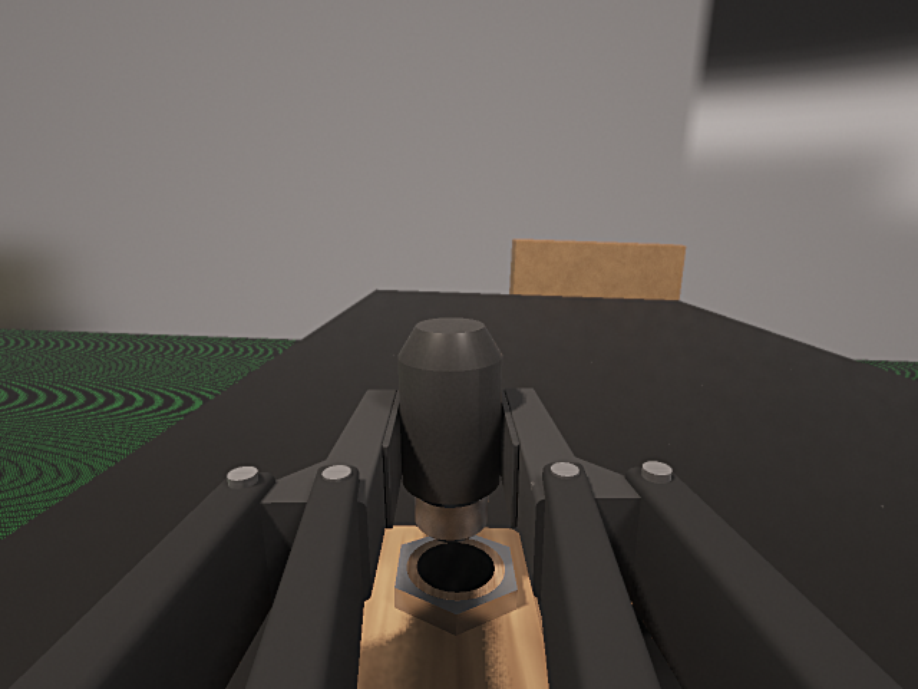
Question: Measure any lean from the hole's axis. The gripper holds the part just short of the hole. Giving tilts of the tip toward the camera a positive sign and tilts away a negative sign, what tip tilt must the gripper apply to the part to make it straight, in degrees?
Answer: +3°
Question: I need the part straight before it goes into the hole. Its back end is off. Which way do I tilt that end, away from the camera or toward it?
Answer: Away from the camera.
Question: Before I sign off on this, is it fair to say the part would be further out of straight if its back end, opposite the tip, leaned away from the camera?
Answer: No
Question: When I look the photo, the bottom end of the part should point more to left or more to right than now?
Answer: left
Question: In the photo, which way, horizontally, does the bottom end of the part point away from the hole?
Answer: Right
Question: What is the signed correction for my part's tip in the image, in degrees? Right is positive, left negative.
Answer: -2°
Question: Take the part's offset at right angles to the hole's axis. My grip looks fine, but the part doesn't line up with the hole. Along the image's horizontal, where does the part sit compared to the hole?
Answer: To the left of it.
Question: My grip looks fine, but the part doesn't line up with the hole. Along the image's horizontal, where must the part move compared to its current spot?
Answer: To the right of it.
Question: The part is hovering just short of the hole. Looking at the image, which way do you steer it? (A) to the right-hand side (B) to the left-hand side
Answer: A
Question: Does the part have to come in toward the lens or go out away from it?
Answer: in
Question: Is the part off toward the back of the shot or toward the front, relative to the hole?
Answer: Toward the back
